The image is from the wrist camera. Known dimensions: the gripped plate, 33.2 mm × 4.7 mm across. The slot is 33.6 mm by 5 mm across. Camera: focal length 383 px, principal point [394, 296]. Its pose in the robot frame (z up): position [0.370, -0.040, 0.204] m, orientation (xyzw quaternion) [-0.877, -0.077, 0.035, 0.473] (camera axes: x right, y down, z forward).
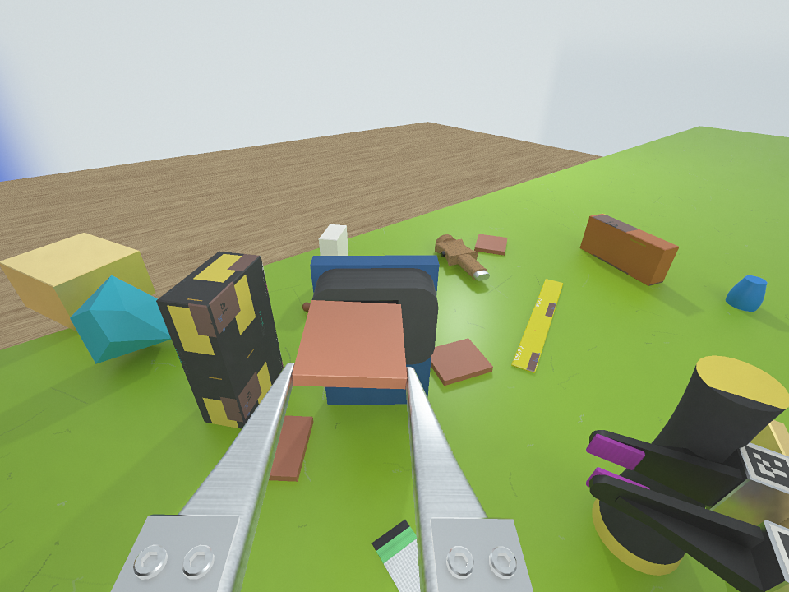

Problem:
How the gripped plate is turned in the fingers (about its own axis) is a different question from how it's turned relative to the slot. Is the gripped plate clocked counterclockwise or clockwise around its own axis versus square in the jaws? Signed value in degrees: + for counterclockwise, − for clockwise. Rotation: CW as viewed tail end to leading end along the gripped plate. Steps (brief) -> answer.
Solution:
Across its leading end, its midline runs from [311, 304] to [400, 309]
Square in the fingers, that would run from [311, 304] to [400, 309]
So it's rolled about 0°
=> 0
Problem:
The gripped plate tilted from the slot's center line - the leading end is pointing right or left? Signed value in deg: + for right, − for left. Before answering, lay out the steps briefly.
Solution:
Leading end at [356, 307]
30 mm back along its center line: [351, 362]
If it were straight, that would be at [351, 362]
The difference has a component of 0.3 px right
At about 3.23 px/mm, that's 0.3 / 3.23 = 0.1 mm
Its tail end leans asin(0.1 / 30) = 0° that way
=> 0
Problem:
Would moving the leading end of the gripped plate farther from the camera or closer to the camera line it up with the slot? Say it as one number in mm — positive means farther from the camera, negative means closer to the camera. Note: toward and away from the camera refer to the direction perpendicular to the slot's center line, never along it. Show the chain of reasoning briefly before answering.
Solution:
Leading end at [356, 307], slot at [362, 305]
Gap along the axis ≈ 28.8 mm
Pushed straight in, it lands at [359, 269]
Its miss has a component of 35.6 px closer to the camera
Scale that way ≈ 1.87 px/mm
Offset = 35.6 / 1.87 = 19.0 mm
=> +19.0
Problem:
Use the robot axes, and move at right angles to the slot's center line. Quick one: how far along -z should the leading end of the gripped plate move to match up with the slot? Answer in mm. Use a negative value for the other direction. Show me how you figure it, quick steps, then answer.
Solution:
Move right ≈ 2.4 mm, along [0.97, 0.20, -0.10]
Move farther from the camera ≈ 19.1 mm, along [-0.10, -0.02, -0.99]
z: 2.4 × -0.1 + 19.1 × -0.99 = -19.1 mm
=> +19.1
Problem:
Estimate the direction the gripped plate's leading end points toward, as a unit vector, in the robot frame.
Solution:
[-0.20, 0.98, 0.00]
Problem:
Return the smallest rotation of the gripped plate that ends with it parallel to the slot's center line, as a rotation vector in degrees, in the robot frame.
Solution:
[0, 0, 0]
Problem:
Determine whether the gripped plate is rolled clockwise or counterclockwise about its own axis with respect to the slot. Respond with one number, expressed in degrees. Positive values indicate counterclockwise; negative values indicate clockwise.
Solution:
-4
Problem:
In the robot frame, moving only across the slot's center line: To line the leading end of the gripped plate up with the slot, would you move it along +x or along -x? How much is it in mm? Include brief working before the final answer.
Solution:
Move right ≈ 2.4 mm, along [0.97, 0.20, -0.10]
Move farther from the camera ≈ 19.1 mm, along [-0.10, -0.02, -0.99]
x: 2.4 × 0.97 + 19.1 × -0.1 = 0.4 mm
=> 0.4 mm +x
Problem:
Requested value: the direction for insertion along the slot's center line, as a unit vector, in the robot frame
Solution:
[-0.20, 0.98, 0.00]
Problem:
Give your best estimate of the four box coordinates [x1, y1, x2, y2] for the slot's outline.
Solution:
[325, 300, 398, 309]
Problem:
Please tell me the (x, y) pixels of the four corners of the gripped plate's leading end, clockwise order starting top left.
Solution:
[311, 299], [400, 303], [399, 314], [312, 310]
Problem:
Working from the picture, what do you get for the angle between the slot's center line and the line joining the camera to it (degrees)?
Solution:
35
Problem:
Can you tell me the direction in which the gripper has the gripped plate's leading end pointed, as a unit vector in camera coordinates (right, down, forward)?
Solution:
[-0.03, -0.55, 0.83]
